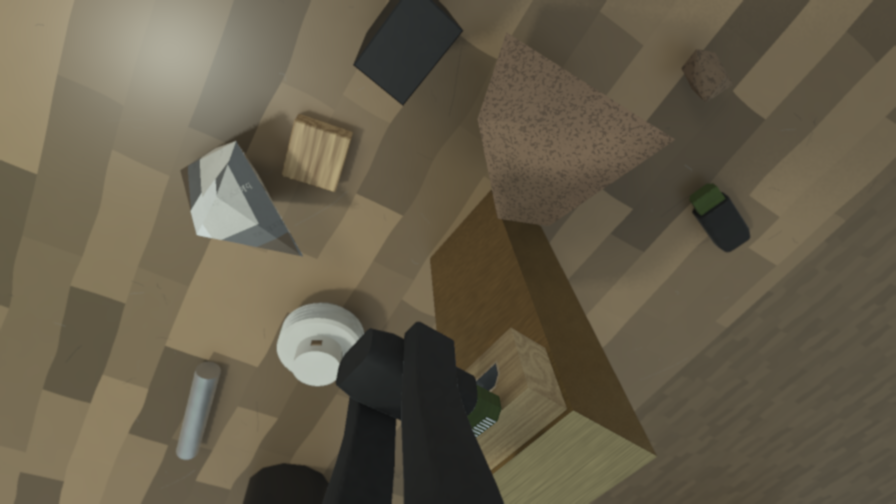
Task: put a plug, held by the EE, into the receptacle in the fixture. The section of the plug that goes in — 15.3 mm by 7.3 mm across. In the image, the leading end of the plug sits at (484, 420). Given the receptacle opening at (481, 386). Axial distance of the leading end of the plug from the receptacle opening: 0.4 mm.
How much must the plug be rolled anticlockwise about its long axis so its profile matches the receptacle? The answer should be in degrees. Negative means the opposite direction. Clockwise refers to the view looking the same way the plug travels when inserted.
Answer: 3
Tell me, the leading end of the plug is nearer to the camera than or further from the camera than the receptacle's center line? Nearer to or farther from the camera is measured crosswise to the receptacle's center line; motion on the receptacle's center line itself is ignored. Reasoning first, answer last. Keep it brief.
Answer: Tip at (484, 420), receptacle at (481, 386)
Gap along the axis ≈ 0.4 mm
Pushed straight in, it lands at (485, 420)
Its miss has a component of 17.7 px nearer to the camera
Scale that way ≈ 1.86 px/mm
Offset = 17.7 / 1.86 = 9.5 mm
So: Nearer
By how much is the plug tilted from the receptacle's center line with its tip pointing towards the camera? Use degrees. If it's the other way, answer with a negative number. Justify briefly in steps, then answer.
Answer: If it were straight, the plug would be seen about 55° from end-on
It's seen about 55° from end-on
Its rear end leans 55 - 55 = 0°
So: 0
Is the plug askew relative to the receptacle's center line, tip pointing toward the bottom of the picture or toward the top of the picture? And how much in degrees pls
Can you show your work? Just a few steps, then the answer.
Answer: Tip at (484, 420)
30 mm back along its center line: (402, 380)
If it were straight, that would be at (402, 380)
The difference has a component of 0.0 px toward the bottom of the picture
At about 3.77 px/mm, that's 0.0 / 3.77 = 0.0 mm
Its rear end leans asin(0.0 / 30) = 0° that way
So: 0 deg
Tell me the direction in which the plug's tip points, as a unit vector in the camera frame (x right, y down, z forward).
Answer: [0.78, 0.50, 0.38]
